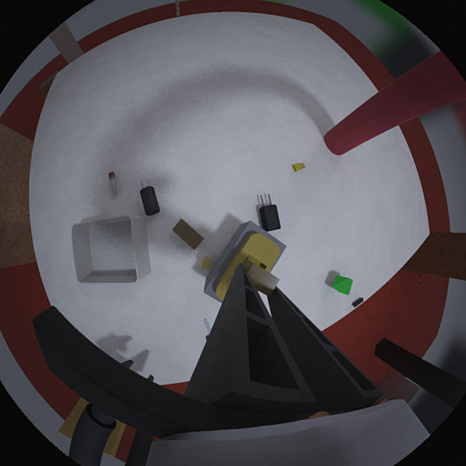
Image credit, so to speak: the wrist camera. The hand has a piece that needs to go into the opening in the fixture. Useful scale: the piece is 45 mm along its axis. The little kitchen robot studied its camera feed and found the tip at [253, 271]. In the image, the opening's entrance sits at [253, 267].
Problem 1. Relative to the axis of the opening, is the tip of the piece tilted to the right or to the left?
right
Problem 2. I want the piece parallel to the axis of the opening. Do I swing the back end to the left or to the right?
right
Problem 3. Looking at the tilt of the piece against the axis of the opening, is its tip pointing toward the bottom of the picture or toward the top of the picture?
down
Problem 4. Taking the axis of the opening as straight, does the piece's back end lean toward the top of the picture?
yes
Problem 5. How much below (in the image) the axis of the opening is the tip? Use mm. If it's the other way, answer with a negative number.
-0.3
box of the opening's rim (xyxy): [239, 254, 267, 279]
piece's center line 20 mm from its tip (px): [256, 275]
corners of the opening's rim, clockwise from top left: [248, 254], [267, 266], [258, 279], [239, 268]
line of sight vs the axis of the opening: 17°
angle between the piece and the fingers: 13°
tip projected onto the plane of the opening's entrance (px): [248, 267]
